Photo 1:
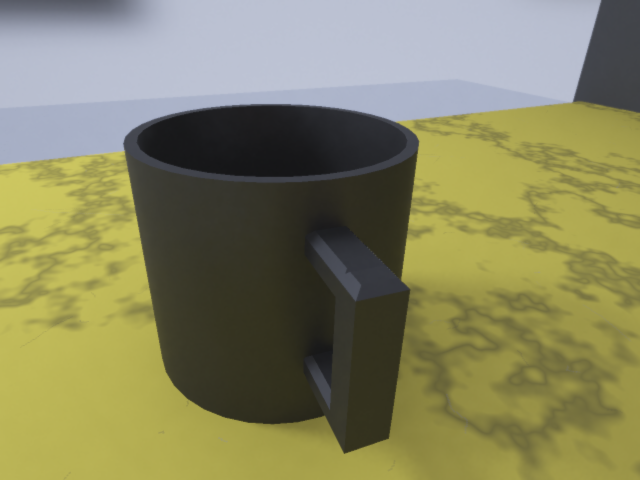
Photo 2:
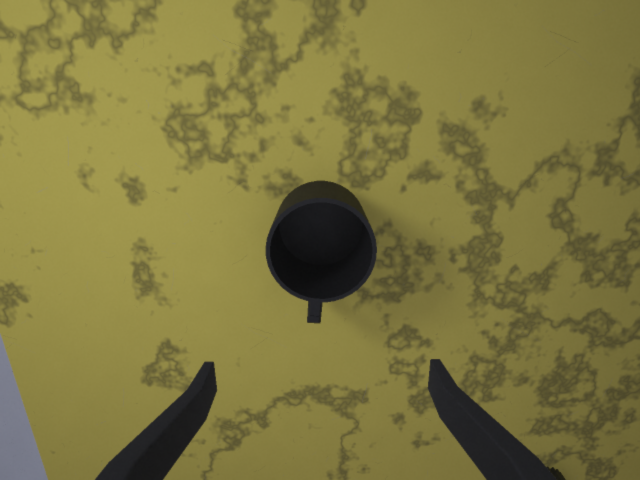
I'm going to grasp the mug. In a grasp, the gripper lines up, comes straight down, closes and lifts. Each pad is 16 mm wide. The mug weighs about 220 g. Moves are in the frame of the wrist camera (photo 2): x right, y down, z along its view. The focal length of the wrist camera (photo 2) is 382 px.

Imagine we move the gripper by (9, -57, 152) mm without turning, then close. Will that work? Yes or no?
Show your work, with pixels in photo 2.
Open fingertips: (274, 246) and (388, 245)
Their height above the table: 49 mm
Way in: a finger hits the mug at (269, 267).
Answer: No

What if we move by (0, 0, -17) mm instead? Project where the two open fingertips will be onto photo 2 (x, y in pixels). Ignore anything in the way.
(204, 391) and (440, 388)

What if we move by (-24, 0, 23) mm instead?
(181, 360) and (370, 358)

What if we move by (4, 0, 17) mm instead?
(231, 364) and (426, 362)

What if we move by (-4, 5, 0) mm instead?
(207, 386) and (420, 384)

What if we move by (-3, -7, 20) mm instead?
(220, 348) and (411, 346)

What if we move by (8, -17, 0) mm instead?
(232, 339) and (445, 337)

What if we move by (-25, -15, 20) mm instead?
(178, 332) and (369, 330)

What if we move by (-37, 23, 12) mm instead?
(147, 415) and (347, 412)
